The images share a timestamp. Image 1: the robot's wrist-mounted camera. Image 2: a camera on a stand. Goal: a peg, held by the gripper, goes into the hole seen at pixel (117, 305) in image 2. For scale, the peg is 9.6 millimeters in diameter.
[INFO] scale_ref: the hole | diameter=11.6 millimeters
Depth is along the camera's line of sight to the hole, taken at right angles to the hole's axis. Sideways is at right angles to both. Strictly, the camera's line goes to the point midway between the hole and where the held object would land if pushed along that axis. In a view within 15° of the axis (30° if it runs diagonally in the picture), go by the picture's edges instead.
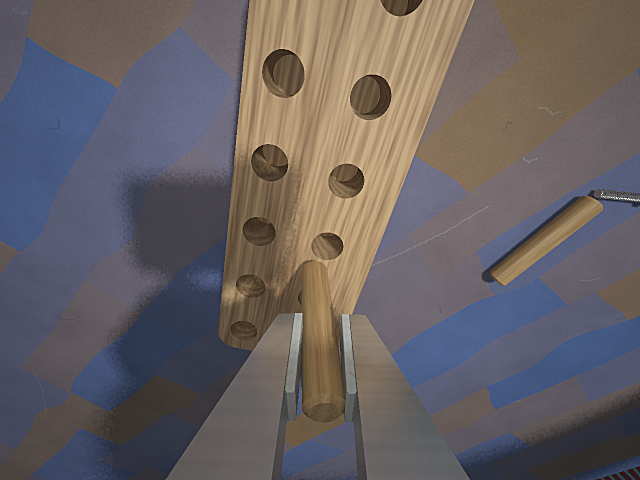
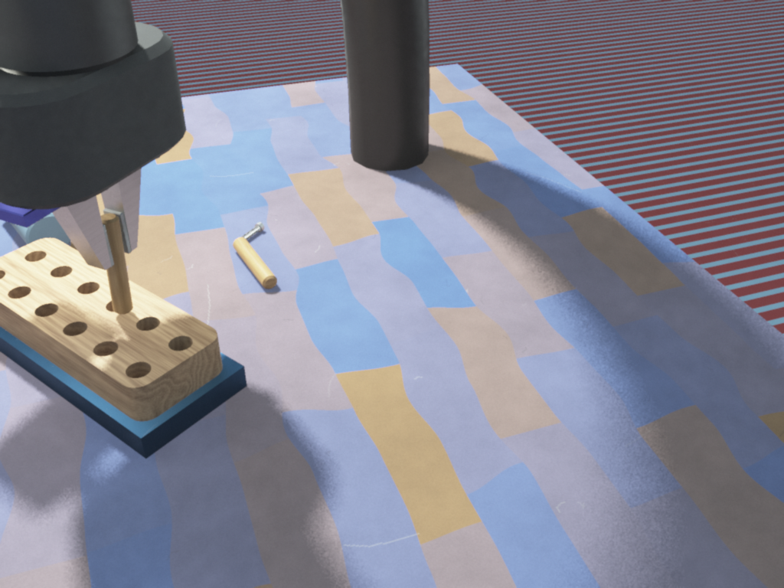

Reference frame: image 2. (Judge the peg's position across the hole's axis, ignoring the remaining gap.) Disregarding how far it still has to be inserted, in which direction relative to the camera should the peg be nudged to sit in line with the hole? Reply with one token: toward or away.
away
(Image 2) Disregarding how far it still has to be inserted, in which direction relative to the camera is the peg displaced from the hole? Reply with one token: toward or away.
toward
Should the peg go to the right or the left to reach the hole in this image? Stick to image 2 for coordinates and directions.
The left
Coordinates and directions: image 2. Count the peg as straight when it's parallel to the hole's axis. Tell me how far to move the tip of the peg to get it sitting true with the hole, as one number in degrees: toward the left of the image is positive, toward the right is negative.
-3.2°
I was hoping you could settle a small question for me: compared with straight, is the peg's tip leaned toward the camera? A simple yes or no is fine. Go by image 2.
Yes
